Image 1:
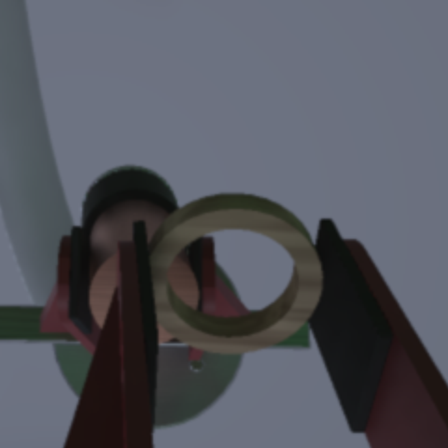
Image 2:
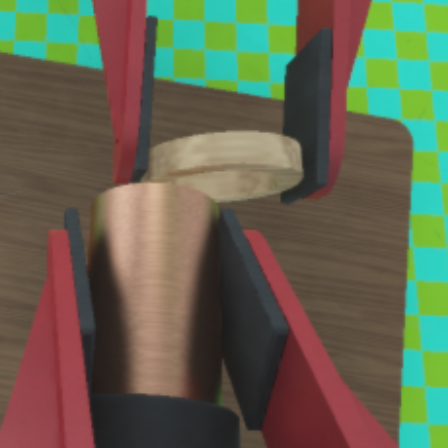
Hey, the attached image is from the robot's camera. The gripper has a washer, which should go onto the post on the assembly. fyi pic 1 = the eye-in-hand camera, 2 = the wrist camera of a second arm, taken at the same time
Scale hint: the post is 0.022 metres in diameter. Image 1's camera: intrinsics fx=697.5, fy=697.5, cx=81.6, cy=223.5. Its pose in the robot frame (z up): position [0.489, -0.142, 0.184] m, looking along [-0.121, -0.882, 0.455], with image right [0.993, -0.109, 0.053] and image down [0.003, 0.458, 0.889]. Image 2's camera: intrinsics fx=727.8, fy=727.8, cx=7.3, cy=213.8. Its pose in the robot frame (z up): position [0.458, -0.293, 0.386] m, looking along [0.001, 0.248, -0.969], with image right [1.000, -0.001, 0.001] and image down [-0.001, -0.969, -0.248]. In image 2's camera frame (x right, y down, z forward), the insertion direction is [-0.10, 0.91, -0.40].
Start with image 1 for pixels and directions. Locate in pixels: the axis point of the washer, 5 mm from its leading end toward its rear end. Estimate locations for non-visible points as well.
(230, 282)
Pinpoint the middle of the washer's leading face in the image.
(228, 266)
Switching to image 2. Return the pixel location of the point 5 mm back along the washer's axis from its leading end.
(217, 161)
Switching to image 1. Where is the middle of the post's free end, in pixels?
(143, 297)
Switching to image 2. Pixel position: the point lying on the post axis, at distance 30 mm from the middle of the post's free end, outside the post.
(156, 69)
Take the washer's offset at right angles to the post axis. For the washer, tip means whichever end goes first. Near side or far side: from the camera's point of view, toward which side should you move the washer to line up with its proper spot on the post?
Near side
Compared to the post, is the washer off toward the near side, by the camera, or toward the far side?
Toward the far side, 14 mm.
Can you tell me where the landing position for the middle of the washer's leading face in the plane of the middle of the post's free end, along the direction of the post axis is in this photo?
(220, 241)
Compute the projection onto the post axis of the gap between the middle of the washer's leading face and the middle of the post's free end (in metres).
0.012 m
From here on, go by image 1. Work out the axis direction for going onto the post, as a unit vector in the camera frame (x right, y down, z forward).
[0.02, -0.30, 0.95]
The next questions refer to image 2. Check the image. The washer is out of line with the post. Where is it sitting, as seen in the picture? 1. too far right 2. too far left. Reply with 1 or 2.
1
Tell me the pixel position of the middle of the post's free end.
(153, 211)
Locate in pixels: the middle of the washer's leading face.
(219, 185)
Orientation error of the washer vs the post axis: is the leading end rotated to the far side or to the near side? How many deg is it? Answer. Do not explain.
far side, 13.2°
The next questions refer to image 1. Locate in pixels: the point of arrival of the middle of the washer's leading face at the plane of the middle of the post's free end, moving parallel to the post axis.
(217, 245)
